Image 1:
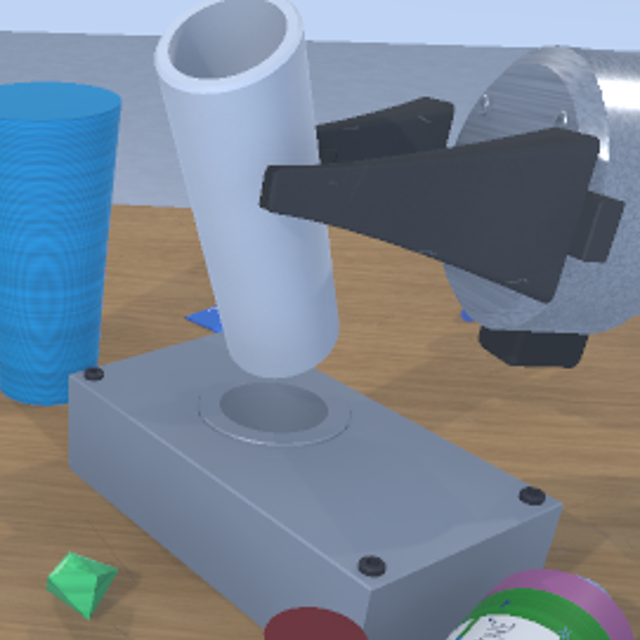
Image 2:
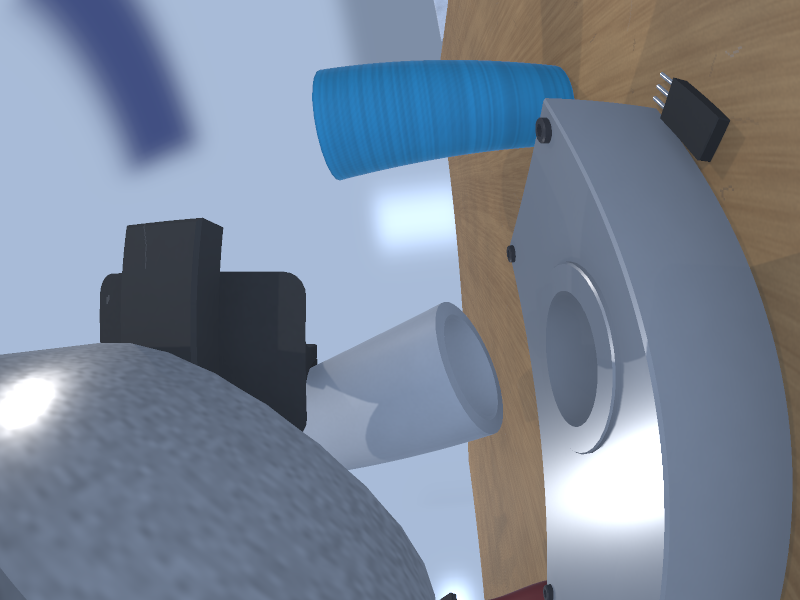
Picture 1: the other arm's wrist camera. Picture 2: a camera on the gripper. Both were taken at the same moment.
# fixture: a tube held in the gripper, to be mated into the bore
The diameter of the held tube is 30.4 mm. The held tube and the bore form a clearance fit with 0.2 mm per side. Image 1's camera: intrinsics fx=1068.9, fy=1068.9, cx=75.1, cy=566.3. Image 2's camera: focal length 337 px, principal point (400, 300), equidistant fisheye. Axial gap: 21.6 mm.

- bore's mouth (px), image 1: (273, 406)
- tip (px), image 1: (282, 333)
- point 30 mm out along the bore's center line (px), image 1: (285, 306)
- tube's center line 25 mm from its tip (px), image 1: (270, 269)
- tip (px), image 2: (473, 366)
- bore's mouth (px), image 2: (567, 359)
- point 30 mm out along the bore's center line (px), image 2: (435, 375)
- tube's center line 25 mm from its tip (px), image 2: (382, 400)
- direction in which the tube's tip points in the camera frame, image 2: [0.80, -0.43, -0.43]
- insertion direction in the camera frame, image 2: [0.99, -0.10, -0.10]
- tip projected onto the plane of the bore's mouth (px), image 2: (567, 354)
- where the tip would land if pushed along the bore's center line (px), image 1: (273, 404)
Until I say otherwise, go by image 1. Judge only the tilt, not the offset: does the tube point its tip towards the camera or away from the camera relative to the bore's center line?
away
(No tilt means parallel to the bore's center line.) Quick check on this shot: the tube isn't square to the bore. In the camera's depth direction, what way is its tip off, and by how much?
Away from the camera, 27°
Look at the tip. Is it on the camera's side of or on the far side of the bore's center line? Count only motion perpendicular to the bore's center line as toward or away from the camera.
far side
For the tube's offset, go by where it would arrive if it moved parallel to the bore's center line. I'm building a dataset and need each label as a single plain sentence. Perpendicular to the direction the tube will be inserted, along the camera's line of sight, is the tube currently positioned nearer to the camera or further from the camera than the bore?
It is positioned further from the camera.
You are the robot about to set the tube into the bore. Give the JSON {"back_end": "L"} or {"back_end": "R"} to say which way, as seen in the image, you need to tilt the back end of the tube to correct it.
{"back_end": "R"}
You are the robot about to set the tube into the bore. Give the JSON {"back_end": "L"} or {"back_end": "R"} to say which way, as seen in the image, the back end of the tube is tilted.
{"back_end": "L"}
